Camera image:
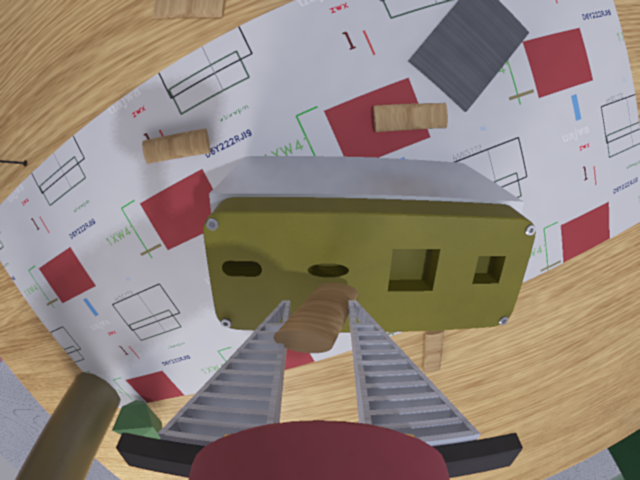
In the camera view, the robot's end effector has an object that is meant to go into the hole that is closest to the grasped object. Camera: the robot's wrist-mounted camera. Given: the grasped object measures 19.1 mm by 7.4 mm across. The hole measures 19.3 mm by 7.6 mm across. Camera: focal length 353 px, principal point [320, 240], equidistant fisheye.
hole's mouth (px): [328, 270]
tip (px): [337, 290]
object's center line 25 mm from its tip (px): [324, 310]
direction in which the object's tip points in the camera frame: [0.25, -0.16, 0.96]
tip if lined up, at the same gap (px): [328, 281]
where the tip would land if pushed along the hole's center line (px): [336, 279]
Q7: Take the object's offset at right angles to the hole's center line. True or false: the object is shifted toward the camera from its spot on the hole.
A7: False
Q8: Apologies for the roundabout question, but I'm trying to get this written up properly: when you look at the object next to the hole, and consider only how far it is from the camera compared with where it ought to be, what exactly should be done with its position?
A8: Move it closer to the camera
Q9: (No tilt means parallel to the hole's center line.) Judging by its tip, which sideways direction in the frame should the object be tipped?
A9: Left
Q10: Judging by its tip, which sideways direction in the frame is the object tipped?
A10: Right
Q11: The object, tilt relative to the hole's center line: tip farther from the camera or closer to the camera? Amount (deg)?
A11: 16° farther
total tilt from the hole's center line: 21°
